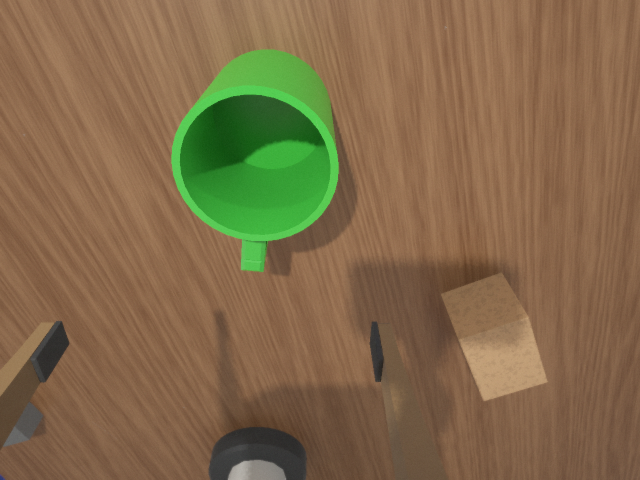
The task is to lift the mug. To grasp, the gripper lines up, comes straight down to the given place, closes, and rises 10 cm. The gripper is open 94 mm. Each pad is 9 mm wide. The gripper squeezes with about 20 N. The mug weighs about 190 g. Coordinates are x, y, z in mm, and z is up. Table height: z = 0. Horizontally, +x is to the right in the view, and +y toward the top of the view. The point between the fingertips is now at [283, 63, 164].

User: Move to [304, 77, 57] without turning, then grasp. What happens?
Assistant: A finger hits the mug on the way in.

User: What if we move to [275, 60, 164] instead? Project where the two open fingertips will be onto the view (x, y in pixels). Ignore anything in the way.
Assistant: [42, 340] and [343, 340]

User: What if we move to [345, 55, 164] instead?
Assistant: [266, 348] and [558, 348]
